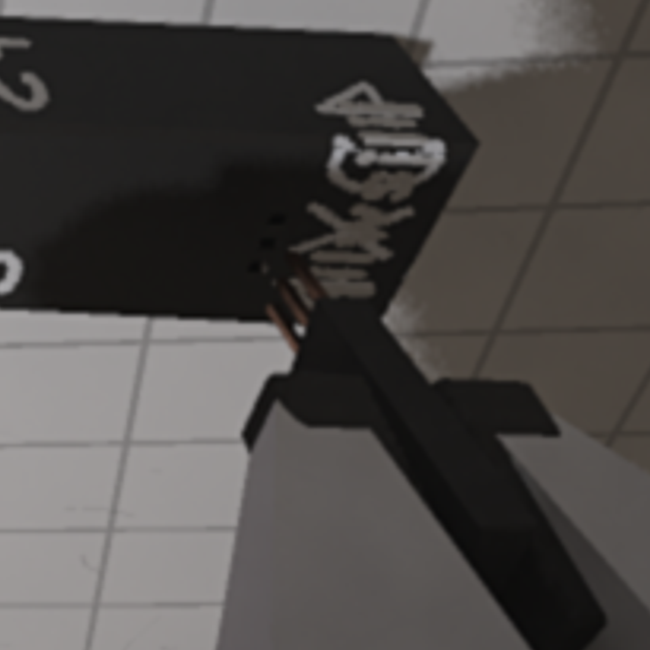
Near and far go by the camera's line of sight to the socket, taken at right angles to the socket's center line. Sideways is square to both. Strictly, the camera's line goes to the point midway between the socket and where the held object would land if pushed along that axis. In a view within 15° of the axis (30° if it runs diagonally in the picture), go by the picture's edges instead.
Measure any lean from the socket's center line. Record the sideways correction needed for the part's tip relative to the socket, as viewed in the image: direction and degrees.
Right, 6°

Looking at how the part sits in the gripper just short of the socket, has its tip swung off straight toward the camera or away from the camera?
Its tip has swung 3° away from the camera.

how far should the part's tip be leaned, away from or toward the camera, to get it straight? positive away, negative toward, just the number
-3°

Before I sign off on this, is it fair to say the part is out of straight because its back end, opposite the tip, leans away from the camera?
No
